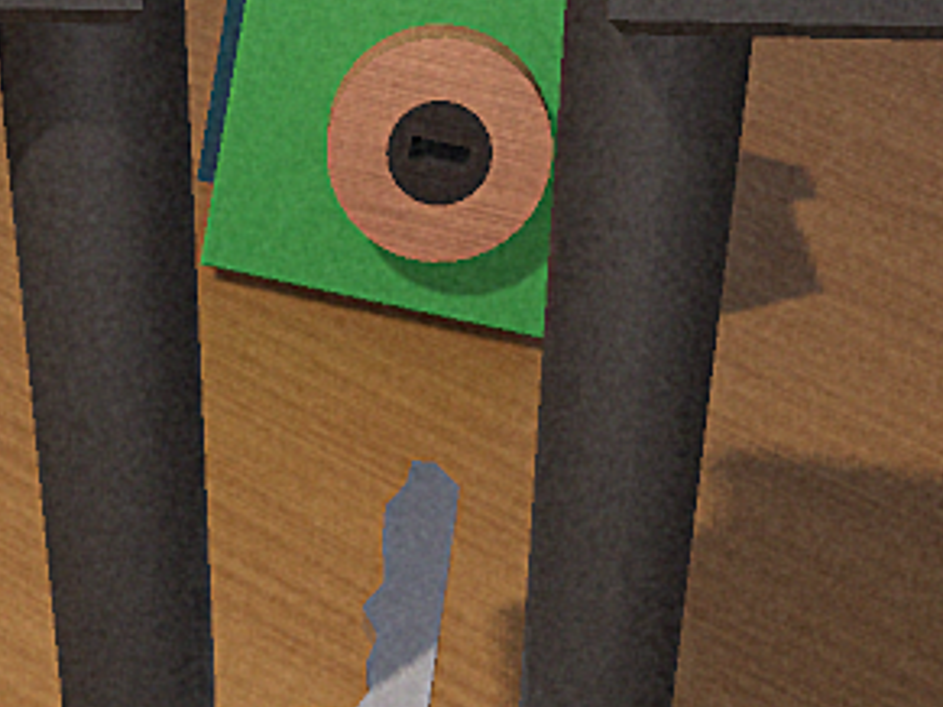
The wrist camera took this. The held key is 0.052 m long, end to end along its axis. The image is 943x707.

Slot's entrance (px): (439, 153)
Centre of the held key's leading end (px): (423, 472)
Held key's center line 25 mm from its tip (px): (390, 679)
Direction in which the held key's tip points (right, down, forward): [0.11, -0.75, 0.65]
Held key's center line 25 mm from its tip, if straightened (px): (427, 637)
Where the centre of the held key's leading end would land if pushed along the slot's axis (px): (416, 111)

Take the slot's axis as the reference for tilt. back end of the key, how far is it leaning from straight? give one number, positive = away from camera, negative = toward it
+9°

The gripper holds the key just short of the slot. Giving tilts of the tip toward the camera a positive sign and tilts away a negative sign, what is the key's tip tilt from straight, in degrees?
+9°

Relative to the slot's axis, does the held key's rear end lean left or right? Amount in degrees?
Left, 7°

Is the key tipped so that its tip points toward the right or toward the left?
Its tip points toward the right.

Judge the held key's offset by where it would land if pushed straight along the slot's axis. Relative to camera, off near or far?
Near

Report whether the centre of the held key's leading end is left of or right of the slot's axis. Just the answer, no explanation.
Left

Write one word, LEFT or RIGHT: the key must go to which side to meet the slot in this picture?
RIGHT

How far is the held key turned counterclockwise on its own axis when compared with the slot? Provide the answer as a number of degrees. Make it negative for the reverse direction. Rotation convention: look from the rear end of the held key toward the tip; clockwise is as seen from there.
12

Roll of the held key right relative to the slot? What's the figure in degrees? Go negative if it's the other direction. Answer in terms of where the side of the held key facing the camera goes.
-12
